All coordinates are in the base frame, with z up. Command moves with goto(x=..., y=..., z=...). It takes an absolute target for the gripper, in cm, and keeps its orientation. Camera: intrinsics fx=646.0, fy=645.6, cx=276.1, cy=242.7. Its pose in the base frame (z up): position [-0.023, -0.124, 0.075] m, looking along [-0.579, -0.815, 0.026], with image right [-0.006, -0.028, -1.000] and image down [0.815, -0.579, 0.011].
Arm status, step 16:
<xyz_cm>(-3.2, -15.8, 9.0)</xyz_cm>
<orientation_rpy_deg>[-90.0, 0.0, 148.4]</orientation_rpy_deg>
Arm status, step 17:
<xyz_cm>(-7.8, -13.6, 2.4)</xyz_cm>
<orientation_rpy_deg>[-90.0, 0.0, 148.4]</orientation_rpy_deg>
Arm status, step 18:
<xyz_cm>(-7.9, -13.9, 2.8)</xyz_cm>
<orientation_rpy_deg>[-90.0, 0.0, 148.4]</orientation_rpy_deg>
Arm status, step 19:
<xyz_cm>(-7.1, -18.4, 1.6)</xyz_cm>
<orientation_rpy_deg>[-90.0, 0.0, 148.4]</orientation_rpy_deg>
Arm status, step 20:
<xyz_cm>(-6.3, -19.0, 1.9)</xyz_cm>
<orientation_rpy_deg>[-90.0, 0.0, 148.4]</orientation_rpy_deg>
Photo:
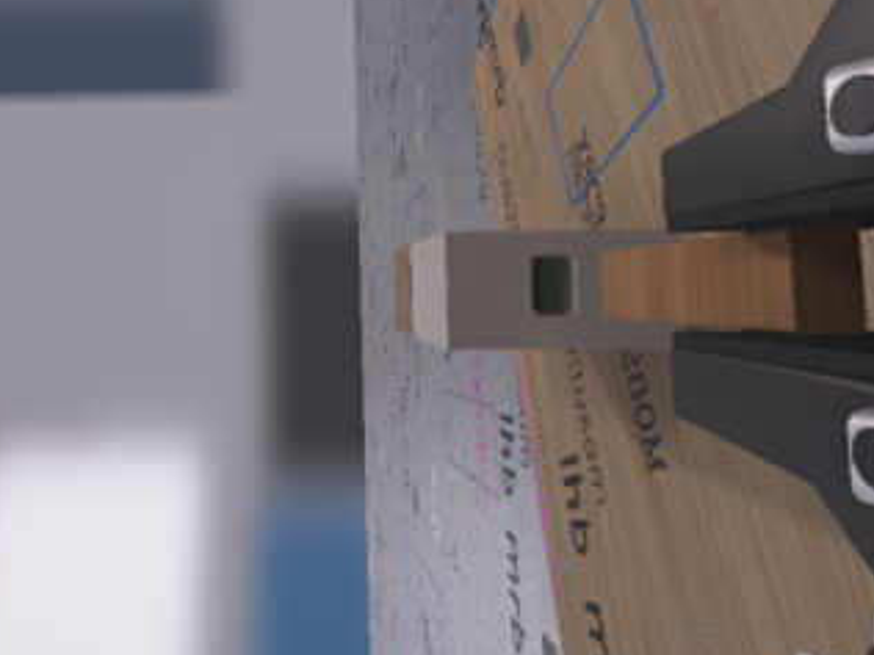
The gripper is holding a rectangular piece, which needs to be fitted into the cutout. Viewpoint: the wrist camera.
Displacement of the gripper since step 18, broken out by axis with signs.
(1.6, -5.1, -0.9)
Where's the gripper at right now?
(-6.3, -19.0, 1.9)
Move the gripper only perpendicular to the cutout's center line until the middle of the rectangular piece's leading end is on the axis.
goto(x=-6.3, y=-19.0, z=1.8)
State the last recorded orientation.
[-90.0, 0.0, 148.4]
